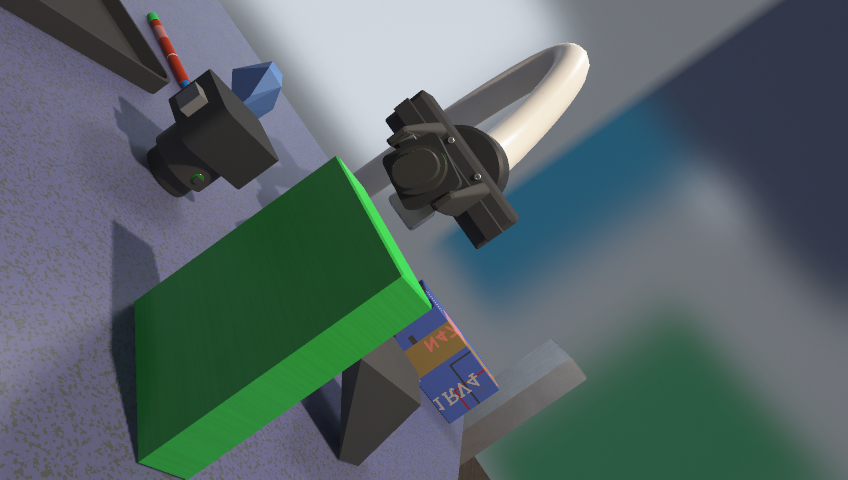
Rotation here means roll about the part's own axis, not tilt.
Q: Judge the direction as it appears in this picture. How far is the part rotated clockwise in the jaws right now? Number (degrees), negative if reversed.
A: +9
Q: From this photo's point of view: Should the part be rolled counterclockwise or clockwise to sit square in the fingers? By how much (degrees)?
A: counterclockwise, 9°
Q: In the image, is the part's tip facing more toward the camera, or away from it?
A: toward
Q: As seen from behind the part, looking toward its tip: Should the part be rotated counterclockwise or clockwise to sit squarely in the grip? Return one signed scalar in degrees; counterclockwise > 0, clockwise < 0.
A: -9
